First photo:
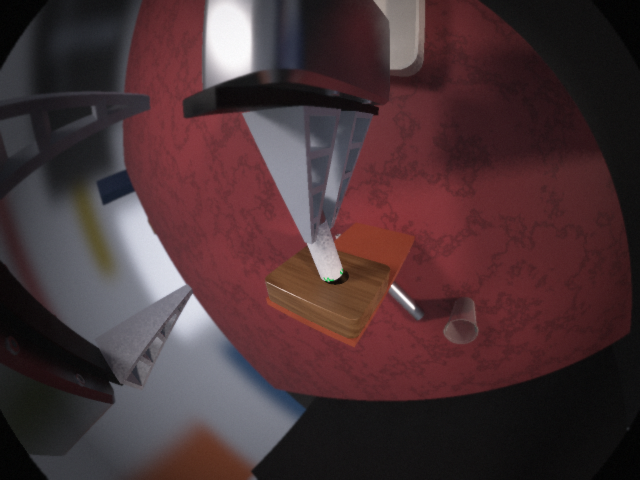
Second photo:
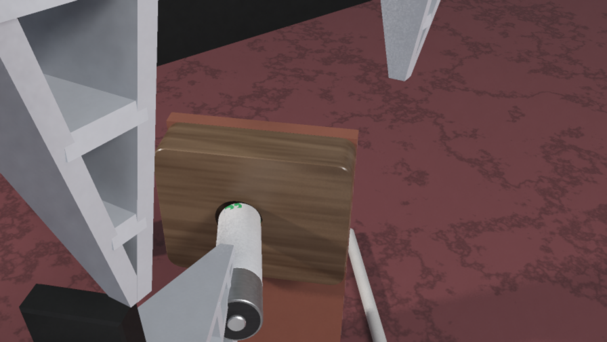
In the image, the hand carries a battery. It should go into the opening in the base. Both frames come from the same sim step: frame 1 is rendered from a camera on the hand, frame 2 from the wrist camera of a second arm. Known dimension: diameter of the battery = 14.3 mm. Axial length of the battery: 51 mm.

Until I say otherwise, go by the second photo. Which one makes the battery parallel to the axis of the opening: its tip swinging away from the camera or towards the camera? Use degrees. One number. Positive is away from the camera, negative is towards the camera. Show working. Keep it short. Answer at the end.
If it were straight, the battery would be seen about 43° from end-on
It's seen about 32° from end-on
Its tail end leans 43 - 32 = 11° towards the camera, so its tip points away from the camera
Answer: -11
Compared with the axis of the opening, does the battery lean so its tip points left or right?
Left
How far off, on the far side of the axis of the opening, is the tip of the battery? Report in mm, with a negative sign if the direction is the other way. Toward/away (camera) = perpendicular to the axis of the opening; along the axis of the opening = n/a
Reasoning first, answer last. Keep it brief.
The second photo: tip at (239, 220), opening at (238, 220)
The first photo: tip at (331, 273), opening at (335, 275)
Let g be the gap along the axis, d the offset away from the second photo's camera, and s the offset to the right in the second photo
s ≈ 0.4 mm
In the second photo it looks 0.2 mm out along the axis: 0.69 g + 0.73 d = 0.2
In the first photo it looks -2.1 mm across the axis (right is positive): 0.73 d - 0.68 s = -2.1
Solving: g = 2.9 mm, d = -2.5 mm
Answer: -2.5
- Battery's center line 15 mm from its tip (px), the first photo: (324, 253)
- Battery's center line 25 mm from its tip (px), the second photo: (238, 265)
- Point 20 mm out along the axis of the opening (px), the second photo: (224, 260)
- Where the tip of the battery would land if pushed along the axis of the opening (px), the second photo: (241, 215)
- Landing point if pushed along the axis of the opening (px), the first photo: (332, 277)
